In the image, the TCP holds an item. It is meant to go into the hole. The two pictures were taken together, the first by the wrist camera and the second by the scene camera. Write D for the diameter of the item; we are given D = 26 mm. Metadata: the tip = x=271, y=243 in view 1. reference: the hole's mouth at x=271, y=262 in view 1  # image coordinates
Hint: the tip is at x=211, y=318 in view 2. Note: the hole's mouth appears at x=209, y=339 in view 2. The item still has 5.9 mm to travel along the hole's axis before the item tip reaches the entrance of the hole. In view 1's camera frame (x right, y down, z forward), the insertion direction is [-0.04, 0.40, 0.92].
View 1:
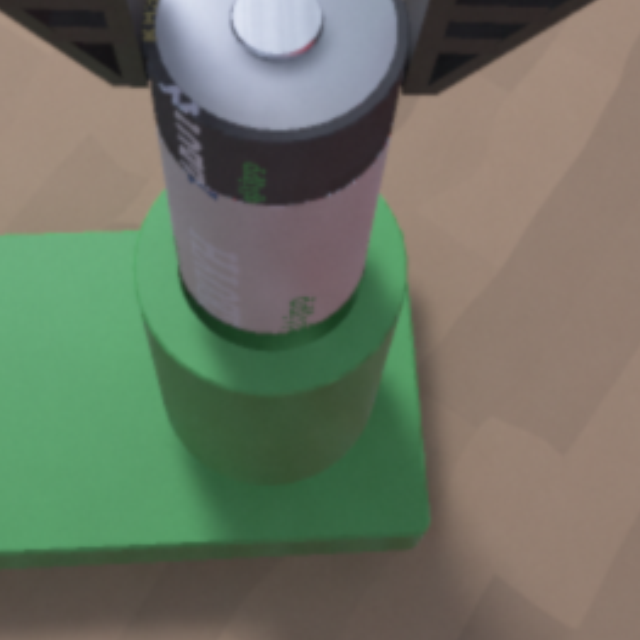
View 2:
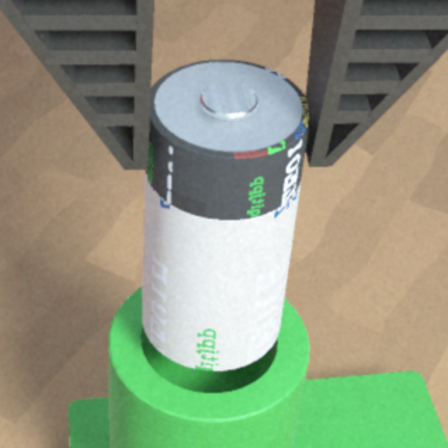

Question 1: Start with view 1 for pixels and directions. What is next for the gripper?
It's lined up and straight, so guide it straight in.
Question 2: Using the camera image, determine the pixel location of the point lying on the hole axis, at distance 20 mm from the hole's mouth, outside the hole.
x=272, y=196
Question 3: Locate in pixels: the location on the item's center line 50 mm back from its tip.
x=276, y=24
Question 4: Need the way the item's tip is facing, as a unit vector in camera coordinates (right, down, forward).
[-0.04, 0.40, 0.92]
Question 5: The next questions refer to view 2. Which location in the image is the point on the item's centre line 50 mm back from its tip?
x=228, y=104
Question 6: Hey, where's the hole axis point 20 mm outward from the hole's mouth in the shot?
x=215, y=265
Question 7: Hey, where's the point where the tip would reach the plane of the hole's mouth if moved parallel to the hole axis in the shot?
x=209, y=339
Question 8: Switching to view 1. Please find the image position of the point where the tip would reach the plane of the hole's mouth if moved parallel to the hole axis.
x=271, y=261
